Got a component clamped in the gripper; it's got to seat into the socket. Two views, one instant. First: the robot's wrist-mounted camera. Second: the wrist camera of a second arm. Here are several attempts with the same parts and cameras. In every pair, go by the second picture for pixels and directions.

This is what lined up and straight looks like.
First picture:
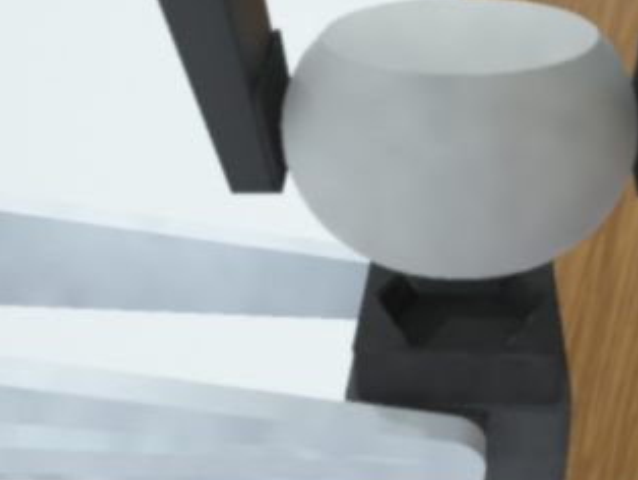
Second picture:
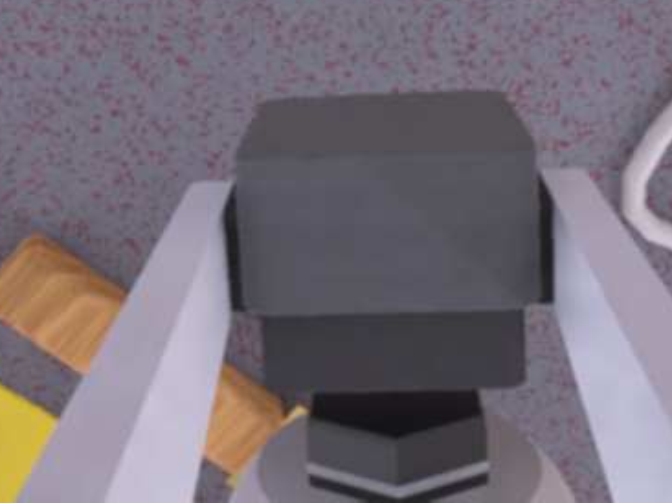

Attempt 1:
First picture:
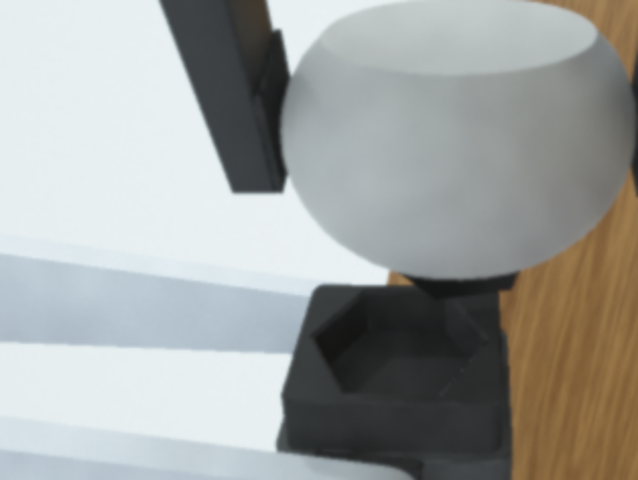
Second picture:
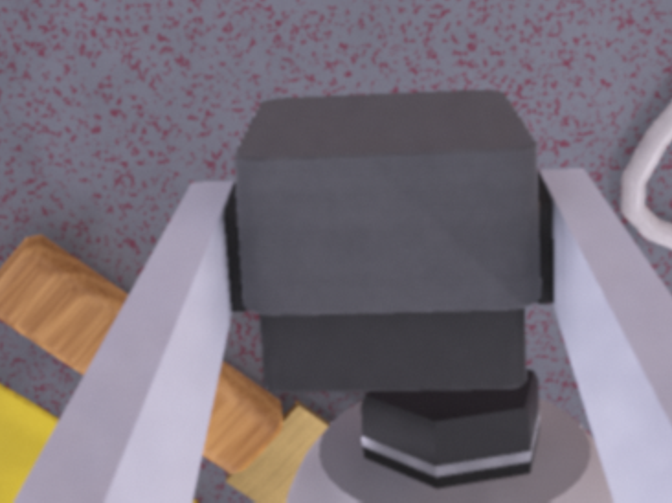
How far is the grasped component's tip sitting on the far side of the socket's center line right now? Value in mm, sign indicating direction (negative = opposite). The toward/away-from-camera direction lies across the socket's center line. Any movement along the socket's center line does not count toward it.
+8.7
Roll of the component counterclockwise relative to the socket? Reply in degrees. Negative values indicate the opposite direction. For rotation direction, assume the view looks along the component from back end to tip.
+13
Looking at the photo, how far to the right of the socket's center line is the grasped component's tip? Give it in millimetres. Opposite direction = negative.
+6.4
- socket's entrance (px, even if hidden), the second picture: (391, 336)

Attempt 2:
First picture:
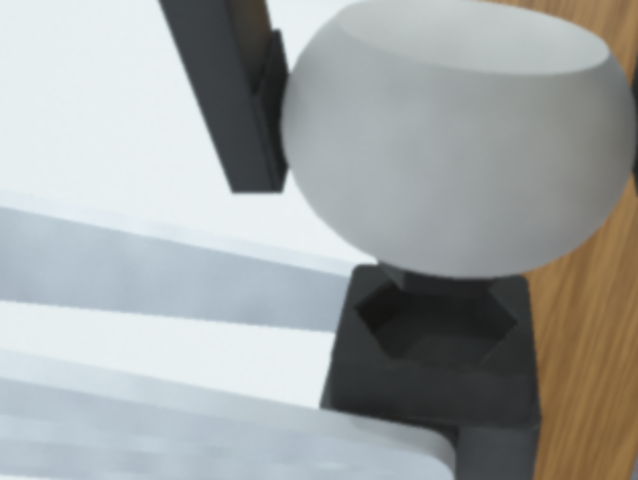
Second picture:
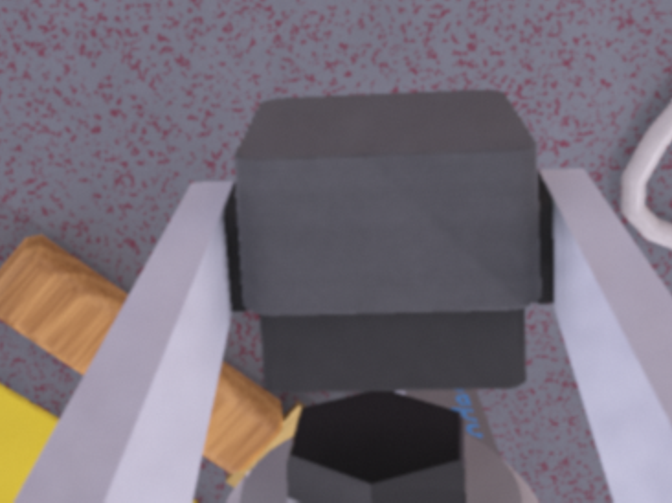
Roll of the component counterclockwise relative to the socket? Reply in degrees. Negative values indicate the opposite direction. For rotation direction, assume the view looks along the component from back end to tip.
+4
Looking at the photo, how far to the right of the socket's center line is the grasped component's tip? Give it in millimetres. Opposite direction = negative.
-2.1
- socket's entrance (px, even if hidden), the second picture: (391, 336)
